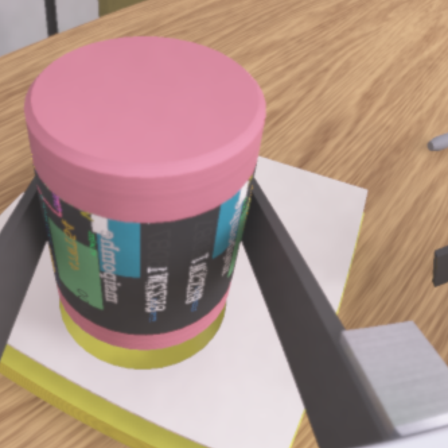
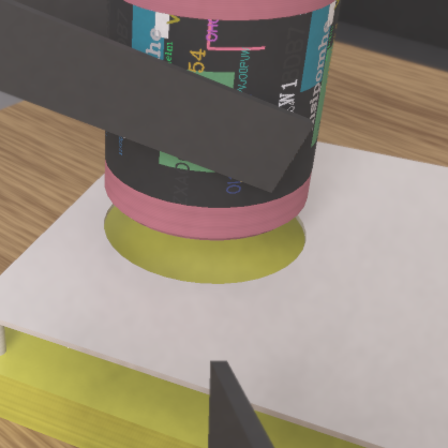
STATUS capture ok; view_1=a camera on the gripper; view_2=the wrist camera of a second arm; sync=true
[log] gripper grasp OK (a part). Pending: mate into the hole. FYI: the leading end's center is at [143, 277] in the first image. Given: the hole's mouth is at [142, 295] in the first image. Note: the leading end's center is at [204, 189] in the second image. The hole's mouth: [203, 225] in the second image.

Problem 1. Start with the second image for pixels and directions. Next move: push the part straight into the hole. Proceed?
No. Move the part 0.8 mm right. Then guide it straight in.
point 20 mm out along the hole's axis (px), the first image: [143, 263]
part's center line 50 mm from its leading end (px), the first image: [144, 173]
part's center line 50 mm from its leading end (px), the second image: [218, 29]
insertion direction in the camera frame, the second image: [0.02, 0.83, 0.56]
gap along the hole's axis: 13.0 mm
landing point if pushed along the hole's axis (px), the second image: [200, 225]
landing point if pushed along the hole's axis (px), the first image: [143, 297]
